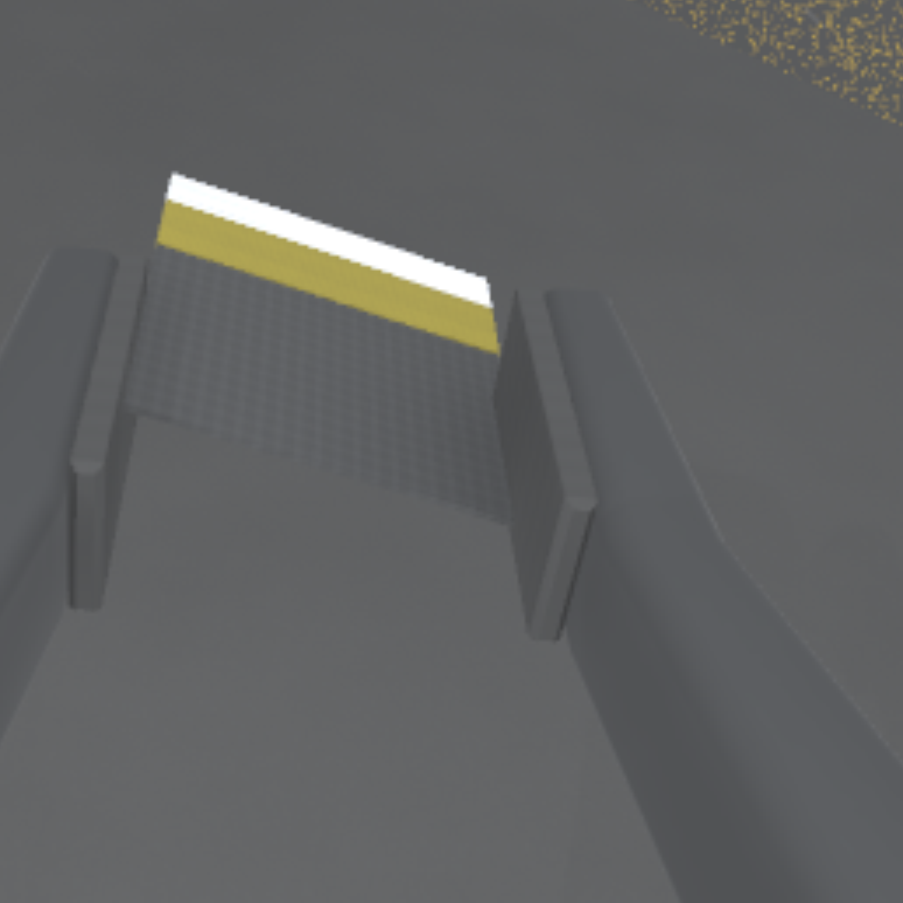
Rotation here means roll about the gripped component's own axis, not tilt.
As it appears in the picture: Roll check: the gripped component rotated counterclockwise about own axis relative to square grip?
no
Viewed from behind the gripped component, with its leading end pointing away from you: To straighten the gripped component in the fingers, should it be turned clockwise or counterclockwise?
counterclockwise
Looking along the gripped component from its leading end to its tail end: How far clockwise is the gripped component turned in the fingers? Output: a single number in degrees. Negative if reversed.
-15.4
